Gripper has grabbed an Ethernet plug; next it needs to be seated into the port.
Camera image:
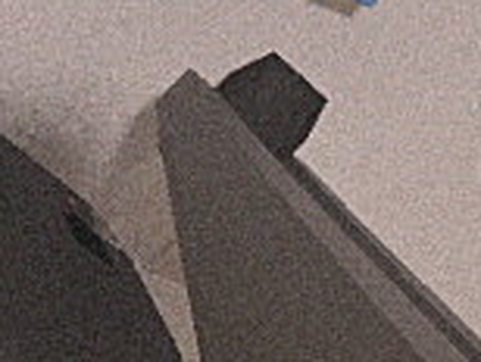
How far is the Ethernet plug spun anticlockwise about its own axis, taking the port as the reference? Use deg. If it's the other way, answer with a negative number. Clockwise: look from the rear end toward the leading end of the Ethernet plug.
-19
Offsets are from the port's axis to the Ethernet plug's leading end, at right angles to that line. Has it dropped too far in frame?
Yes
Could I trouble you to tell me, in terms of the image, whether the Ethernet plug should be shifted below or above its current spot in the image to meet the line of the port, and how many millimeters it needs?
Above, 3 mm
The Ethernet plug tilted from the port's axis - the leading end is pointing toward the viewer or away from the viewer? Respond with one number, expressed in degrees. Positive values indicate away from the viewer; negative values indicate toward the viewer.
3
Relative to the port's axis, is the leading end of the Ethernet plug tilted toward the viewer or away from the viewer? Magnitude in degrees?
3 degrees away
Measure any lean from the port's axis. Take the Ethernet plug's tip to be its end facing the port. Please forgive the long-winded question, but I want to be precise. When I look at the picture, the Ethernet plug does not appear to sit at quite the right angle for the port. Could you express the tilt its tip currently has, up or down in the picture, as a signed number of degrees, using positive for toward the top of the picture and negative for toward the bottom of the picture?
-7°
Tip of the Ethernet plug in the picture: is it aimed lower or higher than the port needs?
lower
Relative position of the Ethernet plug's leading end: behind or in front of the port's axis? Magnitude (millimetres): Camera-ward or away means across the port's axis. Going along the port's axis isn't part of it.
3 mm in front
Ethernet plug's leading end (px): (120, 244)
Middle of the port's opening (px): (88, 240)
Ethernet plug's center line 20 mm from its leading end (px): (216, 154)
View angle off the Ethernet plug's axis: 74 degrees
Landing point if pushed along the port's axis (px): (97, 260)
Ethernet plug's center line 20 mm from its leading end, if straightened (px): (229, 166)
